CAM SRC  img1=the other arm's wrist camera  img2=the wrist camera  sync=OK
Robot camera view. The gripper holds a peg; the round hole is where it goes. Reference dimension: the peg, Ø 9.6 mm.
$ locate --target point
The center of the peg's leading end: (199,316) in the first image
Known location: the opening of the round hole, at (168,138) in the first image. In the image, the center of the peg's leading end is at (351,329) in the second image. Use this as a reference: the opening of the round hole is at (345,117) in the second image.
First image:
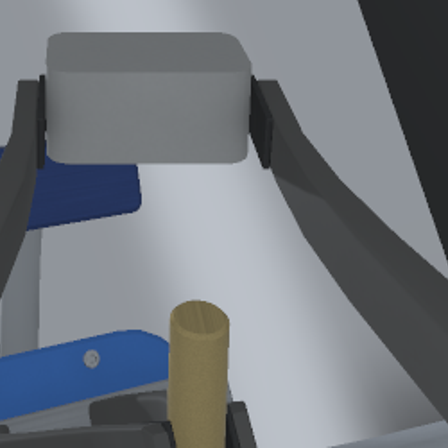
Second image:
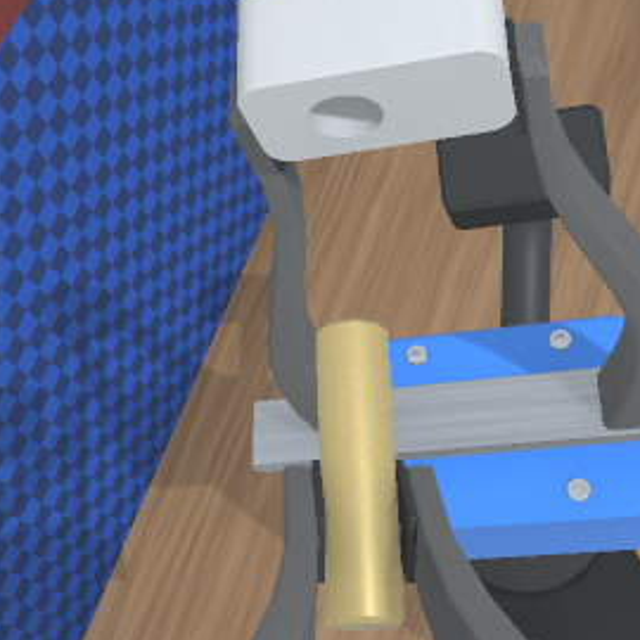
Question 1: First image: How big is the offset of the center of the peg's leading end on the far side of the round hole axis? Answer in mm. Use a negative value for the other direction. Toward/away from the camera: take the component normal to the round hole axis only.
-15.3
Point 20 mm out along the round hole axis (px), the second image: (351,257)
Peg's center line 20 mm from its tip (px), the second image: (358,478)
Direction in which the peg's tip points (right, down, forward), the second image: [-0.02, -0.91, 0.41]
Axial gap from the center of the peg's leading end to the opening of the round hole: 22.9 mm
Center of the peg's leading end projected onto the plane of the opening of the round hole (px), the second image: (345,180)
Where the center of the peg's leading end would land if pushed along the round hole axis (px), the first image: (204,186)
